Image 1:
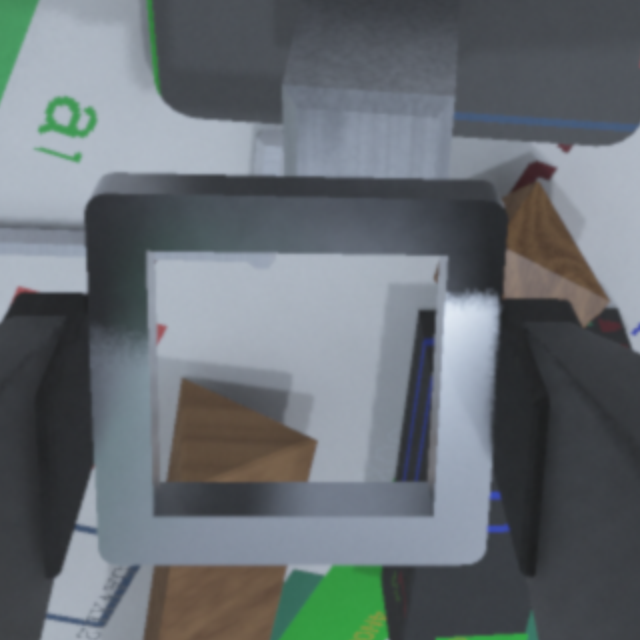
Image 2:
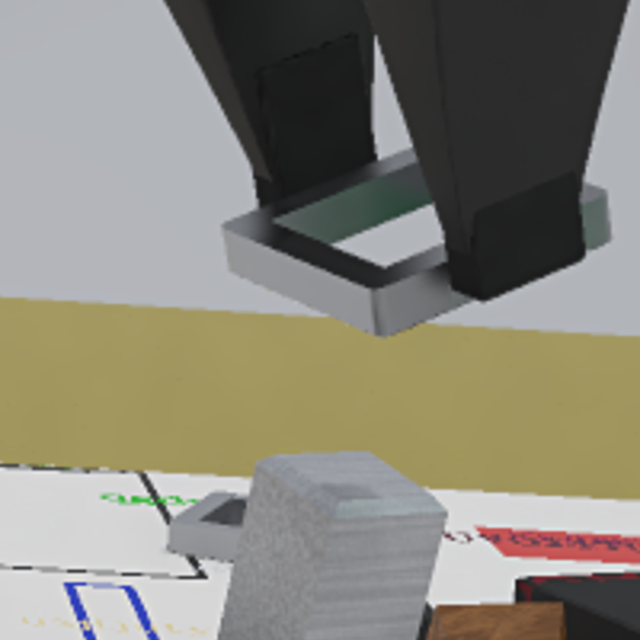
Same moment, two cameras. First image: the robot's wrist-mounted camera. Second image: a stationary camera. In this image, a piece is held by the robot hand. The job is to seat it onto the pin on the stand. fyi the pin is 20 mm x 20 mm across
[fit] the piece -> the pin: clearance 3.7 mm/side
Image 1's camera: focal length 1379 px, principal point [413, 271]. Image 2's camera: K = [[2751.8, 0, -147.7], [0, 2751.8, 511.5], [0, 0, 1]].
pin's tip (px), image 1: [365, 170]
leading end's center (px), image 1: [296, 360]
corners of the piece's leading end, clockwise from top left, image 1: [94, 170], [499, 179], [476, 528], [108, 528]
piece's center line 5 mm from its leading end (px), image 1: [296, 381]
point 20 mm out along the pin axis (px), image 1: [350, 279]
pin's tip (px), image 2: [354, 475]
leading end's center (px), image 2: [415, 256]
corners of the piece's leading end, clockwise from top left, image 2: [224, 271], [445, 180], [618, 240], [382, 341]
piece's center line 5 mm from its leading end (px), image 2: [410, 222]
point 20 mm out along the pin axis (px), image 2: [385, 344]
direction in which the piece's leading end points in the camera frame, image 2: [0.22, 0.88, 0.43]
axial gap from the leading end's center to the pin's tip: 34.5 mm
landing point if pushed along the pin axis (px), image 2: [361, 486]
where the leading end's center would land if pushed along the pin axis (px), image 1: [331, 156]
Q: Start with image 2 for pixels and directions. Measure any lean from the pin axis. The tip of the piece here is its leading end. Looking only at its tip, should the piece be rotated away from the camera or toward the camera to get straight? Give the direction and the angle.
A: Toward the camera, 8.6°
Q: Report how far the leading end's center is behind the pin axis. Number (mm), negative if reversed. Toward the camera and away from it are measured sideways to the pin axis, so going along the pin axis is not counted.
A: -4.1
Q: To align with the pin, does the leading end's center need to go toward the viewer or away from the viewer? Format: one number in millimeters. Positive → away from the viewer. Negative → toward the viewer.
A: 4.1
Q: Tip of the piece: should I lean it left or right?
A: Left.
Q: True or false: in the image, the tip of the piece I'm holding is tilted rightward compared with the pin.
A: True
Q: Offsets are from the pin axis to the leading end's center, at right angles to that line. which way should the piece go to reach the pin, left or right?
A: left
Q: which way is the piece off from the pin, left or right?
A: right
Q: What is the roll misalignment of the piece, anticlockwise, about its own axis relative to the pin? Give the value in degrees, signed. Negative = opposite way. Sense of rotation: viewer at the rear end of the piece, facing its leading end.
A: 0.0
